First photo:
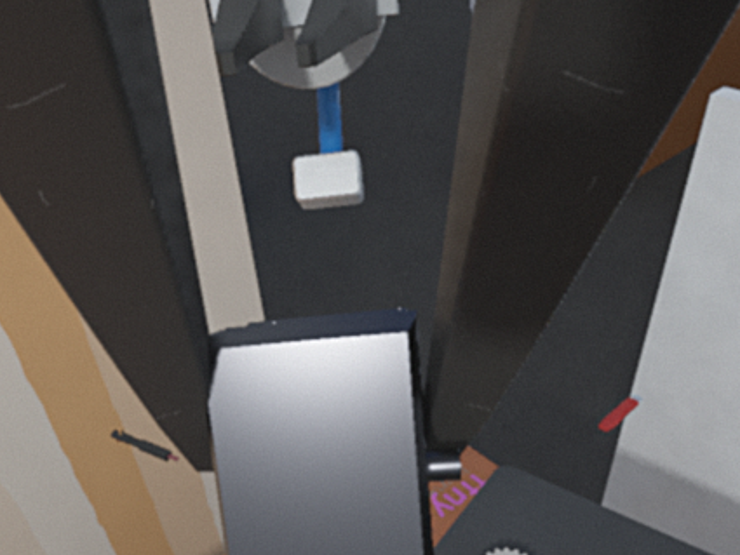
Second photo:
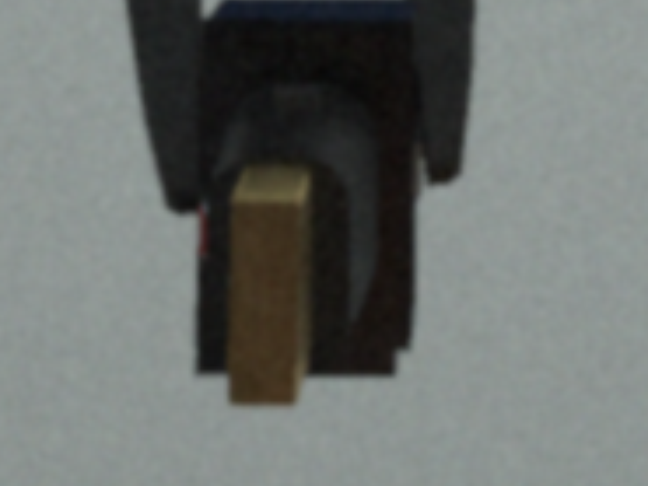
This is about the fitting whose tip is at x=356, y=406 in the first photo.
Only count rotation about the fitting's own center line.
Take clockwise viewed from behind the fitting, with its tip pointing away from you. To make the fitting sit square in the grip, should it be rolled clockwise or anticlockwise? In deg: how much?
4° clockwise

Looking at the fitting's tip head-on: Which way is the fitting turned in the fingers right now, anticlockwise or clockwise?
clockwise

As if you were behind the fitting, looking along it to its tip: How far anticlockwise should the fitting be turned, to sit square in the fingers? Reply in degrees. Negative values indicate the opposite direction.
-4

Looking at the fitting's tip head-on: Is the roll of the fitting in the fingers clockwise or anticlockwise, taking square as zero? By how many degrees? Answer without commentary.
4° clockwise
